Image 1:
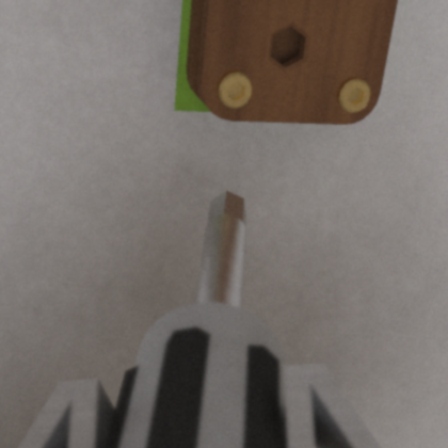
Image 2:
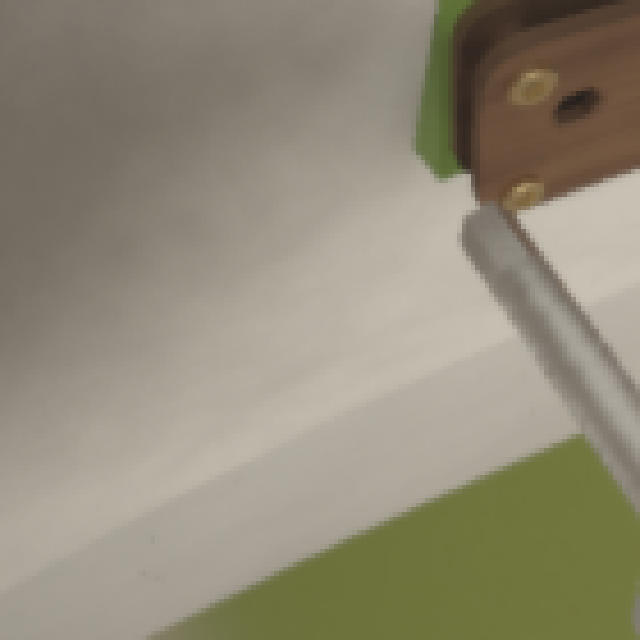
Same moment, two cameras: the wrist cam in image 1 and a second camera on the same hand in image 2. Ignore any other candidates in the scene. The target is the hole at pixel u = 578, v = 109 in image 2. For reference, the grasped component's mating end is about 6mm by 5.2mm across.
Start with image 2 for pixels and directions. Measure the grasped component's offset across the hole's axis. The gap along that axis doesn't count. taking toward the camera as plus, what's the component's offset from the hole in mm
+19.9 mm
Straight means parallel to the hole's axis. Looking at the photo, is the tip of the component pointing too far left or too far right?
It's pointing too far left.
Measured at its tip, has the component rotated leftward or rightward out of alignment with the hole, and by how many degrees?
Leftward, 6°
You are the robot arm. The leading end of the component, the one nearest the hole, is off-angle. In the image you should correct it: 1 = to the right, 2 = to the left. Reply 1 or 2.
1
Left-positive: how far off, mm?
14.5 mm
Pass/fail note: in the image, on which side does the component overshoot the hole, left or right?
Left
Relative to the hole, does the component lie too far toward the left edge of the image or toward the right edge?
It lies too far toward the left edge.
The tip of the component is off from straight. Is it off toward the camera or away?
away
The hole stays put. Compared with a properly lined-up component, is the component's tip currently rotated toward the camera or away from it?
The tip is rotated 19° away from the camera.
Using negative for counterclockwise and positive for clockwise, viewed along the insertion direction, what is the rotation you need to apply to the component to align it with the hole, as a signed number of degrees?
+12°
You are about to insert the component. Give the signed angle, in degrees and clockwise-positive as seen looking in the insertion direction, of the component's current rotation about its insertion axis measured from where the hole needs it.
-12°
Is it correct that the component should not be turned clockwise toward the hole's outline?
No
